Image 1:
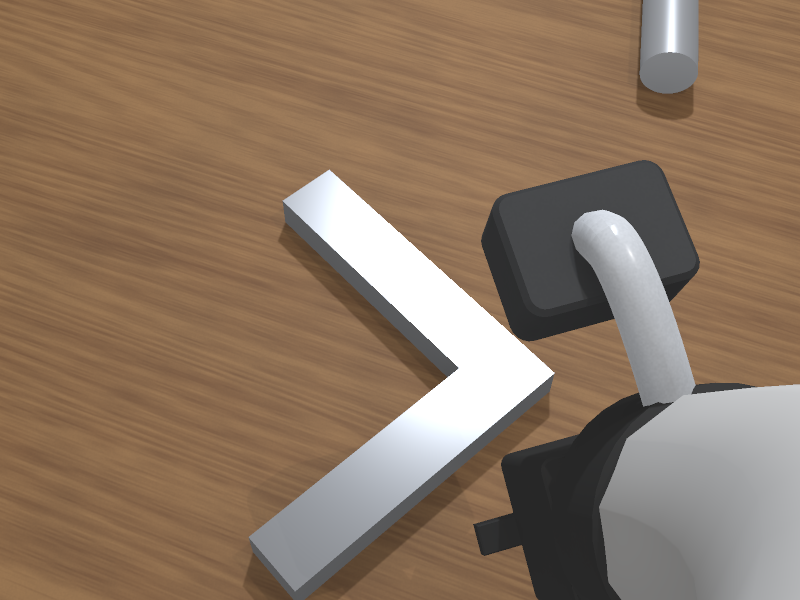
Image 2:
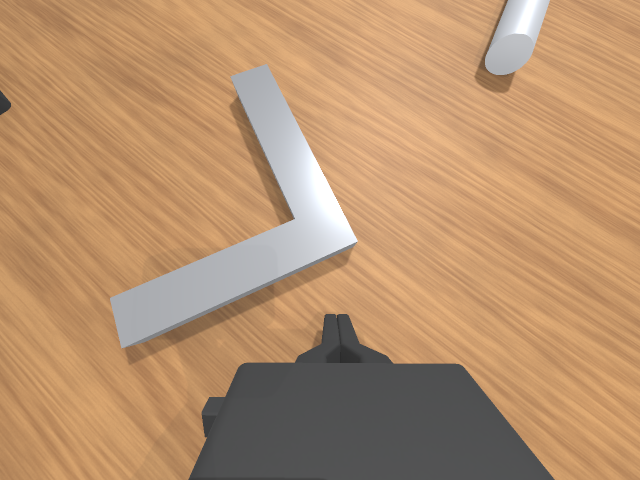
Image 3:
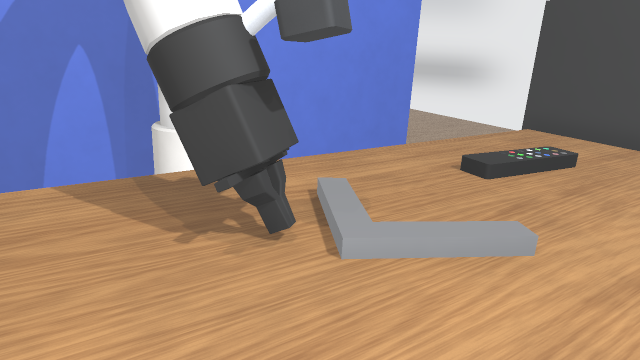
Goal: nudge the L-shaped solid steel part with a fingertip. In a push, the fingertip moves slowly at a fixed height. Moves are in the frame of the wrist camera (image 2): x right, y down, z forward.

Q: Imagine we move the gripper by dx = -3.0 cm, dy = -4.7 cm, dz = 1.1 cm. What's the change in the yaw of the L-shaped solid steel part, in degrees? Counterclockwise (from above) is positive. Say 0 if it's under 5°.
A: 0

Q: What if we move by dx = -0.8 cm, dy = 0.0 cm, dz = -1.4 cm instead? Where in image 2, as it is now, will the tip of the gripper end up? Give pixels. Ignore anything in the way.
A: (321, 340)

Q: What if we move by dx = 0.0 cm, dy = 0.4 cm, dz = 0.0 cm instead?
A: (336, 337)
